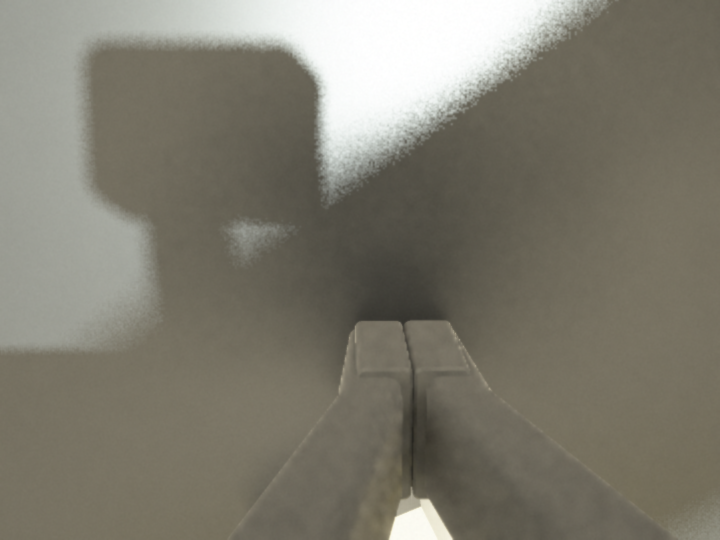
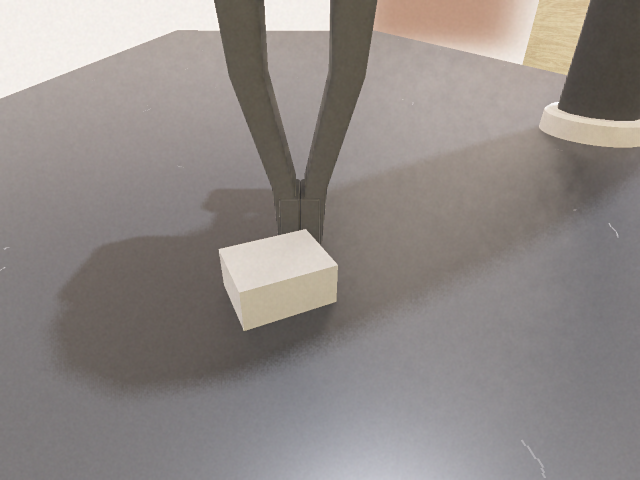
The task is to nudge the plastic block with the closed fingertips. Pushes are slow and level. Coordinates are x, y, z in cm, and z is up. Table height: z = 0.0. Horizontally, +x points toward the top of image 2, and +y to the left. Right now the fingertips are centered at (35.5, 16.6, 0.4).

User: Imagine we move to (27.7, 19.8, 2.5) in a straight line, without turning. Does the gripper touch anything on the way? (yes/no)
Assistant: yes
